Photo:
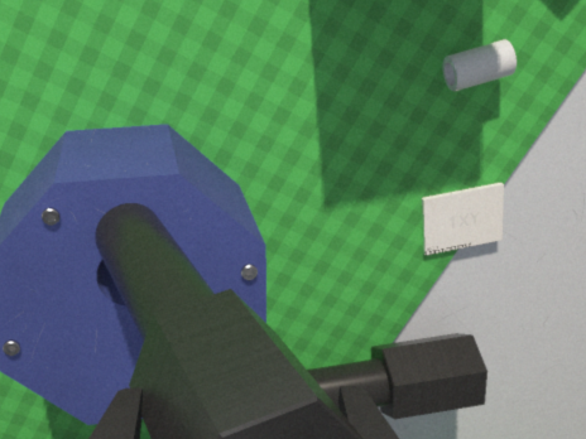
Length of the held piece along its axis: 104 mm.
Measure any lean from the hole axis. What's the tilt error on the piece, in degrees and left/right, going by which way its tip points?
13° left

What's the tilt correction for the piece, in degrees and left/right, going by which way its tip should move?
13° right

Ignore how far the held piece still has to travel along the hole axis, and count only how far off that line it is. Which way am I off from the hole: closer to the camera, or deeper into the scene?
Closer to the camera.

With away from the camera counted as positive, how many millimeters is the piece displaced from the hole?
-15.2 mm
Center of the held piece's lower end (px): (128, 234)
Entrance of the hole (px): (131, 276)
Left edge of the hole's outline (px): (96, 277)
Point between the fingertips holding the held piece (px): (240, 393)
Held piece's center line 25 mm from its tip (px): (151, 271)
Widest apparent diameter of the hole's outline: 69 px
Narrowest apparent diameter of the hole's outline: 61 px
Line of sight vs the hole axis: 27°
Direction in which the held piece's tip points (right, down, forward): [-0.35, -0.40, 0.85]
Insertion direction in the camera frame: [-0.13, -0.42, 0.90]
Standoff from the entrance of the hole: 0.0033 m
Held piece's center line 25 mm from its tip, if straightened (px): (129, 274)
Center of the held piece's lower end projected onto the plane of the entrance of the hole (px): (128, 229)
